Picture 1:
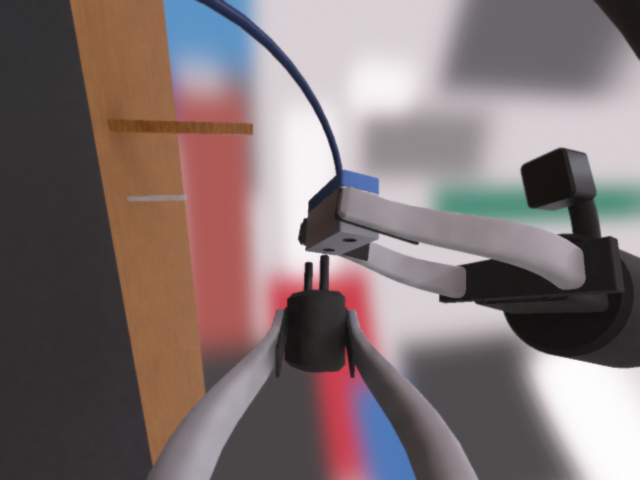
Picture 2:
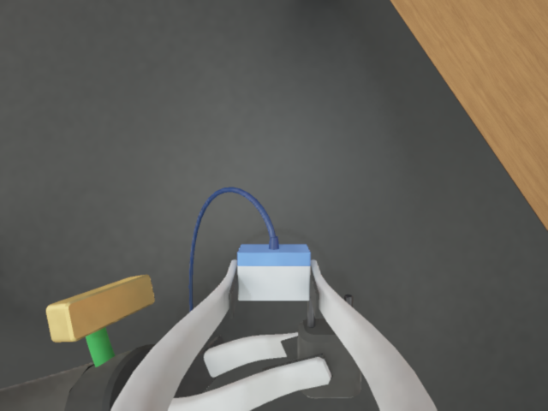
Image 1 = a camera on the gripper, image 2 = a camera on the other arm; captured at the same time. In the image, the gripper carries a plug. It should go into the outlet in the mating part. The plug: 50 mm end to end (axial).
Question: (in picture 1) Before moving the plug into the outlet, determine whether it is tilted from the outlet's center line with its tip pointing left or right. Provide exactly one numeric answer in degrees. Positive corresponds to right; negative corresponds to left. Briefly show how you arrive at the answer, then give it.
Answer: Tip at (316, 259)
30 mm back along its center line: (314, 322)
If it were straight, that would be at (312, 322)
The difference has a component of 1.8 px right
At about 2.16 px/mm, that's 1.8 / 2.16 = 0.8 mm
Its back end leans asin(0.8 / 30) = 2° that way, so its tip points left
Answer: -2
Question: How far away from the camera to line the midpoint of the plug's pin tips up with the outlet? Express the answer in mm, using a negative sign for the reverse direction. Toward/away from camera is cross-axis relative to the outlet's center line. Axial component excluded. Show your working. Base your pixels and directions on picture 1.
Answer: Picture 1: tip at (316, 259), outlet at (338, 245)
Picture 2: tip at (330, 295), outlet at (274, 293)
Let g be the gap along the axis, d the offset away from picture 1's camera, and s the offset to the right in picture 1
s ≈ -9.5 mm
In picture 1 it looks 7.0 mm out along the axis: 0.97 g + 0.25 d + 0.01 s = 7.0
In picture 2 it looks 28.9 mm across the axis (right is positive): 0.92 d - 0.4 s = 28.9
Solving: g = 0.3 mm, d = 27.3 mm
Answer: -27.3
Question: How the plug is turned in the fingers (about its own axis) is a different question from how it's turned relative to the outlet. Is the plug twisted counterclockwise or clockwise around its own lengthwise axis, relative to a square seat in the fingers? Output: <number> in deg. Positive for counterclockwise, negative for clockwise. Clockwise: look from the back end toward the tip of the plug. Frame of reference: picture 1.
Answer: -24
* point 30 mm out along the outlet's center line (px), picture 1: (335, 322)
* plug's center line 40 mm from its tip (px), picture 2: (328, 369)
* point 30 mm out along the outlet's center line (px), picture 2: (274, 346)
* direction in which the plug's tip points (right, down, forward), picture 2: [0.01, -1.00, -0.09]
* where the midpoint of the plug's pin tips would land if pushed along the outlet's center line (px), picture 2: (330, 295)
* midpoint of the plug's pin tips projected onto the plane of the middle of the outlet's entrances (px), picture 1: (316, 258)
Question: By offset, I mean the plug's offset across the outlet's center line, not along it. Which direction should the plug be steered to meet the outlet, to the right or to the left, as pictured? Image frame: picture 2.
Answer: It should be steered to the left.
